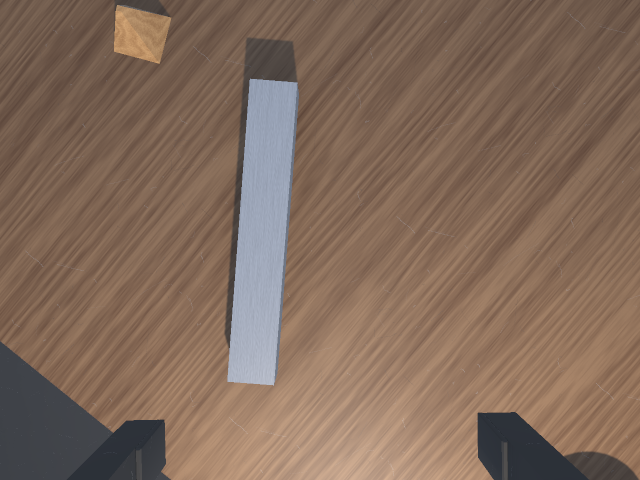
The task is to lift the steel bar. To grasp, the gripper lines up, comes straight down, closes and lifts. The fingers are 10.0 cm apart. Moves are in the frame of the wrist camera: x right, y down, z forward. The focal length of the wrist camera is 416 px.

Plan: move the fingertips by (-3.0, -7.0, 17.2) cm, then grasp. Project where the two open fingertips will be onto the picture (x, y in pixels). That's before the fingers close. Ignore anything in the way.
(211, 232) and (347, 229)

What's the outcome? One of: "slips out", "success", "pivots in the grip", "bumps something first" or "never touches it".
success

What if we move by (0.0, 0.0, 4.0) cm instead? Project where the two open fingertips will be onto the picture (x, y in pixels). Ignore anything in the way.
(201, 394) and (440, 389)

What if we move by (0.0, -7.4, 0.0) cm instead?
(165, 209) and (477, 203)

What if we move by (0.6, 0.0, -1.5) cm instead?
(165, 467) and (517, 460)

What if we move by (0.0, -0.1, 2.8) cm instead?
(192, 403) and (449, 398)
